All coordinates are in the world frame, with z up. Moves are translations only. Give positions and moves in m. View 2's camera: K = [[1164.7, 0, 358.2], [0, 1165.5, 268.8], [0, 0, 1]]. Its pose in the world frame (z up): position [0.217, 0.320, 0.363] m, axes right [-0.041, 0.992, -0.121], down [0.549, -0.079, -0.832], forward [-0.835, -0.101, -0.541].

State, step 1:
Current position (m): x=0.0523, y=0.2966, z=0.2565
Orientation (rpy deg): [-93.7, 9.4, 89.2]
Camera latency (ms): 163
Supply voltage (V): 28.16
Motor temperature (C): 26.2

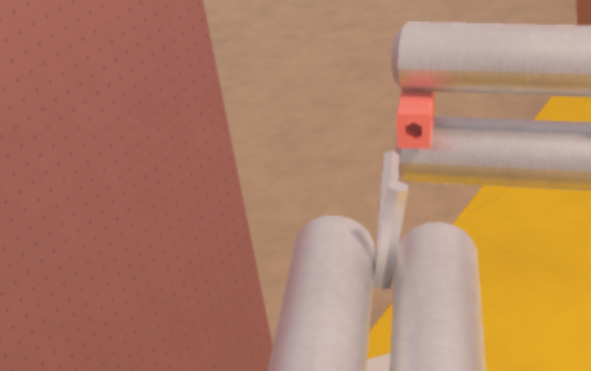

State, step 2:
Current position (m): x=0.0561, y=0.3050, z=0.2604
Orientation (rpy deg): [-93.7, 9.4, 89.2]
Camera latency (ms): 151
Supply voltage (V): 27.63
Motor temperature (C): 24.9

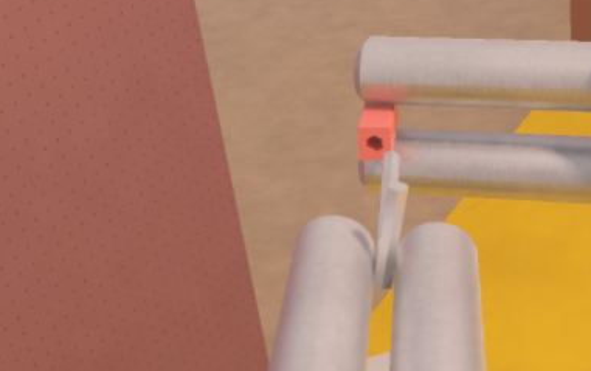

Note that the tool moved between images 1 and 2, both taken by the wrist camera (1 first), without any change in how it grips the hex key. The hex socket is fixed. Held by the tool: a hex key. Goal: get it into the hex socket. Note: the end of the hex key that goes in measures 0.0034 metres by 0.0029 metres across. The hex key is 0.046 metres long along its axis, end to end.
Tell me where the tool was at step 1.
x=0.0523, y=0.2966, z=0.2565
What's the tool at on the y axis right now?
0.3050
